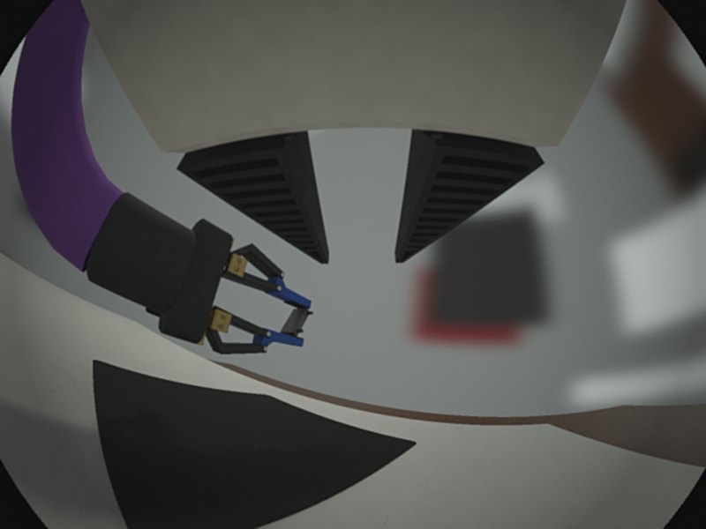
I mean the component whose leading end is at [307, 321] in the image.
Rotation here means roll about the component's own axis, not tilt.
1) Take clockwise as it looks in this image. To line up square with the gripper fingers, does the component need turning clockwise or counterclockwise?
counterclockwise
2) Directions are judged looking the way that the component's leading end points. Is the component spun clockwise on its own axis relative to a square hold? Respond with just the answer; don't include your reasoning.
no
